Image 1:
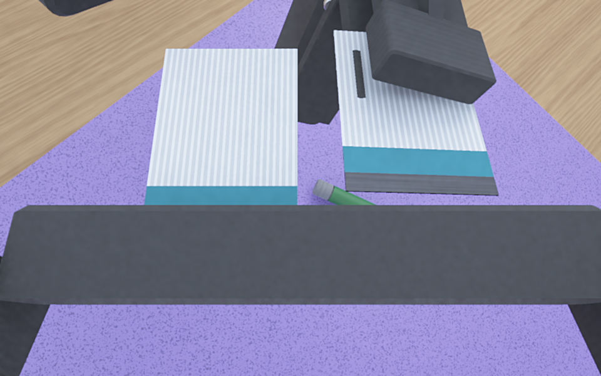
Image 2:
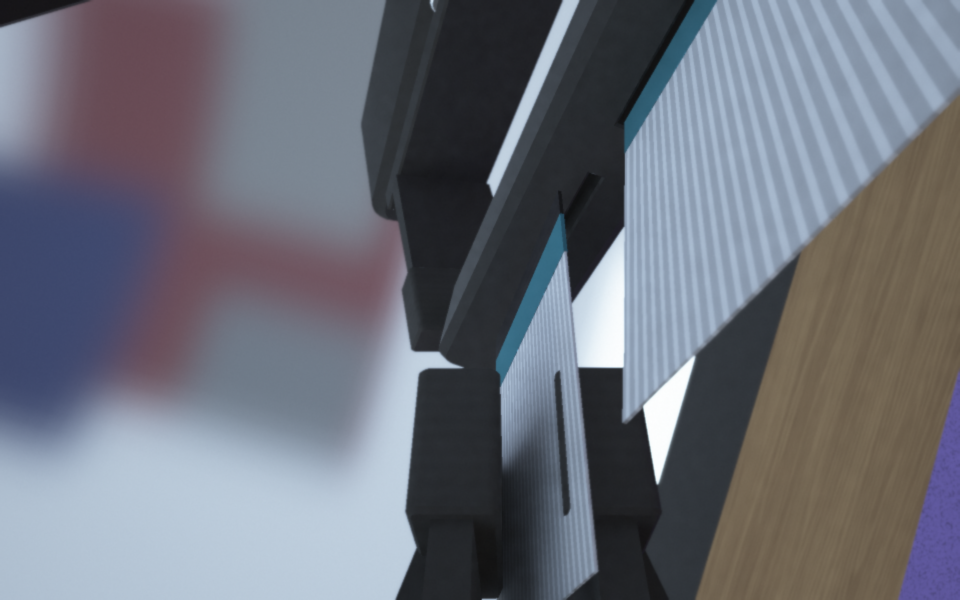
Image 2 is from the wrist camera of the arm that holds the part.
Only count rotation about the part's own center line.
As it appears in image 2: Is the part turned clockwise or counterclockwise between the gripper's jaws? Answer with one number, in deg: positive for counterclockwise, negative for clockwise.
-15.1
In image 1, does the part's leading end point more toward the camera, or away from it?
toward
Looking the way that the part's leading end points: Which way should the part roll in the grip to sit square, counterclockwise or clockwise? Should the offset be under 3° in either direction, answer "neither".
counterclockwise
